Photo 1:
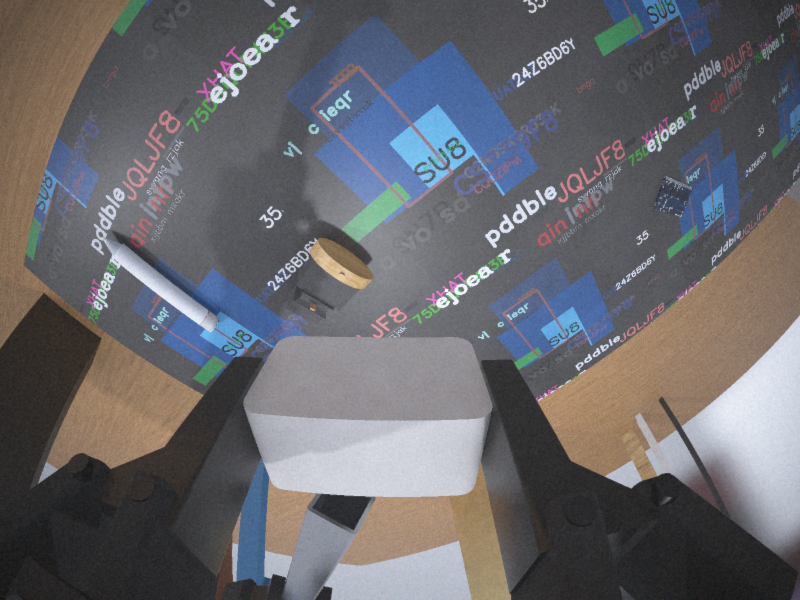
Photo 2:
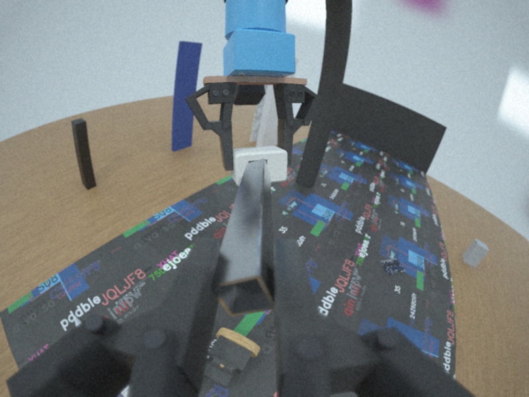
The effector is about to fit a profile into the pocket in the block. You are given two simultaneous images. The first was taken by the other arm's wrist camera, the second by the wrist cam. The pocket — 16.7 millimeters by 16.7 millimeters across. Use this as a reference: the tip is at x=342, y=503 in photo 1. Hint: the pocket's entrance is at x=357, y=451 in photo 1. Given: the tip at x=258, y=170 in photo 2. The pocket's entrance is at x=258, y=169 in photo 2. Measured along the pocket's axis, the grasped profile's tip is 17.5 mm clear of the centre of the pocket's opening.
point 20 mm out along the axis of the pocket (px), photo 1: x=362, y=495
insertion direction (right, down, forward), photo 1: [0.00, -0.92, -0.39]
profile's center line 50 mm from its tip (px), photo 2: x=255, y=195
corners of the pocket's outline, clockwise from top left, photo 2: x=248, y=160, x=267, y=159, x=267, y=178, x=248, y=180
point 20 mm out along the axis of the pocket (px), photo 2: x=265, y=176
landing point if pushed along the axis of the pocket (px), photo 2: x=252, y=164
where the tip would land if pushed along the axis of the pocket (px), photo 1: x=334, y=464
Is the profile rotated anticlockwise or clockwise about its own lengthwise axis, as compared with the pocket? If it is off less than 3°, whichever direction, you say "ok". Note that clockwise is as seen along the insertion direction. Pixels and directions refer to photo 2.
anticlockwise
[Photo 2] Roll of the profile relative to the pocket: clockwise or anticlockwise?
anticlockwise
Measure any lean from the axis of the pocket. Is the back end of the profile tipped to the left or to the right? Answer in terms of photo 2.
left
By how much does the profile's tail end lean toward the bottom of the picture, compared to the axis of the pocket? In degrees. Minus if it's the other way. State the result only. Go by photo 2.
1
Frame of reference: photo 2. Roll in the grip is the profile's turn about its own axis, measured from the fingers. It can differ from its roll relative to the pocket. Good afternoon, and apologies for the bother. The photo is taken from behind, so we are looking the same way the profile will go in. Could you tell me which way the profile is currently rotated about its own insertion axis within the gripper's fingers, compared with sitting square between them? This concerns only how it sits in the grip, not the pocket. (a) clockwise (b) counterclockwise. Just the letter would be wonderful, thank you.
b
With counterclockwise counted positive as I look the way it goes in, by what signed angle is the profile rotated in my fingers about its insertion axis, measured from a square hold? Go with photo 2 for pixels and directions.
19°
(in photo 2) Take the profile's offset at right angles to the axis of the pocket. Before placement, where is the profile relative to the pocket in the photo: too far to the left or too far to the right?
It's too far to the left.
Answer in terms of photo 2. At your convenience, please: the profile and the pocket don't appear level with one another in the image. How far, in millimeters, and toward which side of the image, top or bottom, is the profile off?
Toward the top, 4.7 mm
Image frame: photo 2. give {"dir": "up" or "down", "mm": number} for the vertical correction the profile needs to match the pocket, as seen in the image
{"dir": "down", "mm": 4.7}
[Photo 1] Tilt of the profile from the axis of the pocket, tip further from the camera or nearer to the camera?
nearer
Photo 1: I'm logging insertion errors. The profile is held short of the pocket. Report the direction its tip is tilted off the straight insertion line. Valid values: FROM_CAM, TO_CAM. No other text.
TO_CAM
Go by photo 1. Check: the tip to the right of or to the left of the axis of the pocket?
left
